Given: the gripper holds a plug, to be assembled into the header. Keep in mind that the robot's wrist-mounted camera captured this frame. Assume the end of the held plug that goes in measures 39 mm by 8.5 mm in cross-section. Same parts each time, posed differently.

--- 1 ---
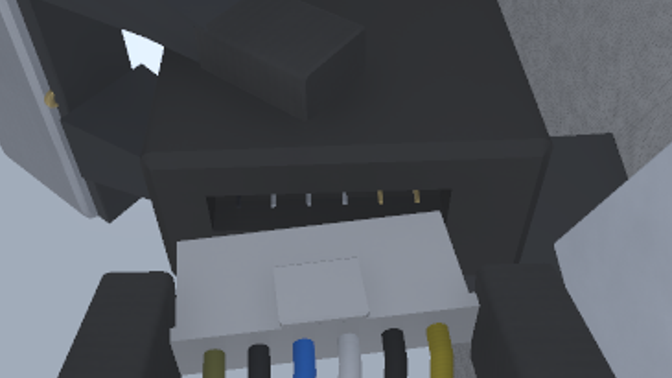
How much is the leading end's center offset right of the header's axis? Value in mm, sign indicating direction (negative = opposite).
-3.1
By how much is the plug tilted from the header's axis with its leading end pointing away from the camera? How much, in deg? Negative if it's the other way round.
1
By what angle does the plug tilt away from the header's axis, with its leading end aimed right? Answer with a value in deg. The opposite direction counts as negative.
-7
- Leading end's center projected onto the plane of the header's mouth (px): [307, 192]
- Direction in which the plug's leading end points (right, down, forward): [-0.08, -0.67, 0.73]

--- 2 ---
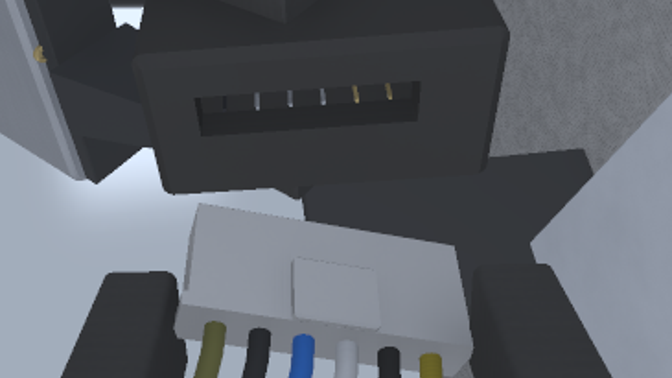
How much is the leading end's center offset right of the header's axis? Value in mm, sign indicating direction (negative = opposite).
0.0
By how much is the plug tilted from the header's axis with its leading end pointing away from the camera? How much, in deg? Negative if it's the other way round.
-4
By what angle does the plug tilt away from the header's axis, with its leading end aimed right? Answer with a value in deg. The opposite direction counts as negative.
3
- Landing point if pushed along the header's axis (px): [308, 119]
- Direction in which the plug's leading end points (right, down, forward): [0.03, -0.71, 0.70]

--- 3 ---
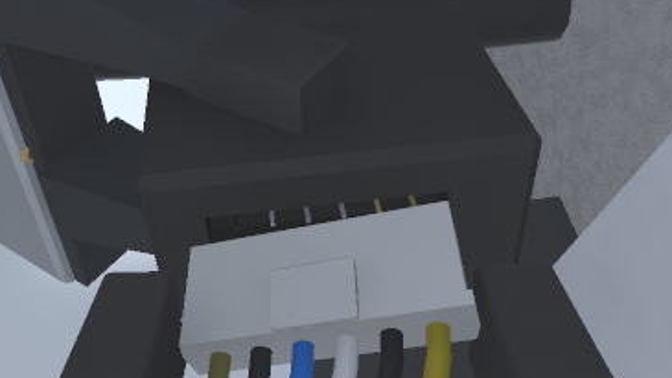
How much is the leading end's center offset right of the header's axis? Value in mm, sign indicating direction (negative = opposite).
-1.5
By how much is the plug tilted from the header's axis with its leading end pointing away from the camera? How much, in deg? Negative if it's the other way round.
-8
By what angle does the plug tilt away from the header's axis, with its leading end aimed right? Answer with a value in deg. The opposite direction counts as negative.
7
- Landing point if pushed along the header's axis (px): [313, 201]
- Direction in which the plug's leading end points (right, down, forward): [0.03, -0.71, 0.70]
